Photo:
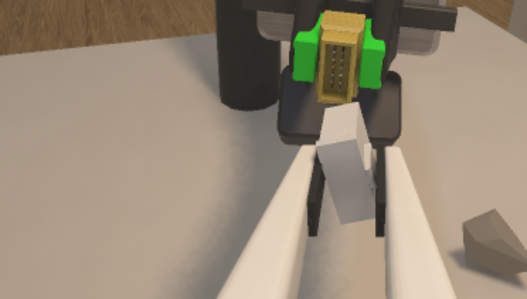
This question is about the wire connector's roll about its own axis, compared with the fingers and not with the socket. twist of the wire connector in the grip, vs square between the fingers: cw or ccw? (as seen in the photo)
ccw
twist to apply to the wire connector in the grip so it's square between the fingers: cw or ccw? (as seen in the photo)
cw
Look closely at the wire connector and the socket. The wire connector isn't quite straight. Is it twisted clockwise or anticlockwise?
anticlockwise
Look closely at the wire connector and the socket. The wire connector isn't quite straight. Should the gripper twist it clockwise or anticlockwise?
clockwise
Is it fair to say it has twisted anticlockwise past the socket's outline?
Yes
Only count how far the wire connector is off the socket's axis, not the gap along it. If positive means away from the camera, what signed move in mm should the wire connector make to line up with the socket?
+2.7 mm
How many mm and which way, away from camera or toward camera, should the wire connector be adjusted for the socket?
2.7 mm away from the camera.
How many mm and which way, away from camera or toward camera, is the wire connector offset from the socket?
2.7 mm toward the camera.
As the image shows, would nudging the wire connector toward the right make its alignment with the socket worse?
Yes
